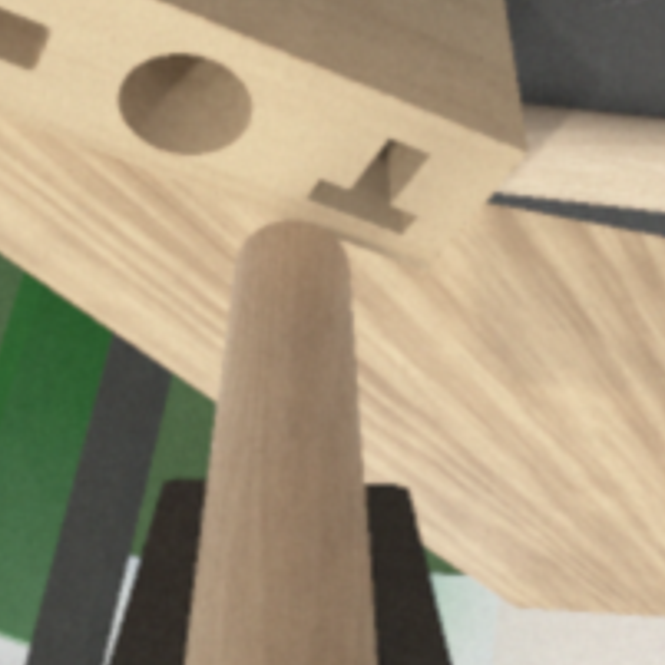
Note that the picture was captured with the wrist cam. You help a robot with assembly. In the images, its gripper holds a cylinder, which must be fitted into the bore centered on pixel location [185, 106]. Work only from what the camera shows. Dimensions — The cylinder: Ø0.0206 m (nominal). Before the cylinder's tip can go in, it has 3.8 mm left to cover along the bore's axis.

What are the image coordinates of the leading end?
[292, 272]
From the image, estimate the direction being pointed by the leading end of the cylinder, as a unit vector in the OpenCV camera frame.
[0.00, -0.38, 0.92]
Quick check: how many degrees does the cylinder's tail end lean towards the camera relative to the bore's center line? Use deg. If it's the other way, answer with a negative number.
21
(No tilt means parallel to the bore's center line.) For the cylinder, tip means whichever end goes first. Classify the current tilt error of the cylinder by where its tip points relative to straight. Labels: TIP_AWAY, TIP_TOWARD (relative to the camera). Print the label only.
TIP_AWAY
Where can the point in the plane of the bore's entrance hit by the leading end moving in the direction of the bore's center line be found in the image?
[292, 256]
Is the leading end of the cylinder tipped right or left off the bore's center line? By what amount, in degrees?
1° right
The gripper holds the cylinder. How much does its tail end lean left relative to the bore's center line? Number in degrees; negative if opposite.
1
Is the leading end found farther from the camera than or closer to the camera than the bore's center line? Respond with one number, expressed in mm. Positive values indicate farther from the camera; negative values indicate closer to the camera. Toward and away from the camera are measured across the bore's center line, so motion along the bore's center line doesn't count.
33.2
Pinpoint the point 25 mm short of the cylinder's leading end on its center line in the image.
[290, 347]
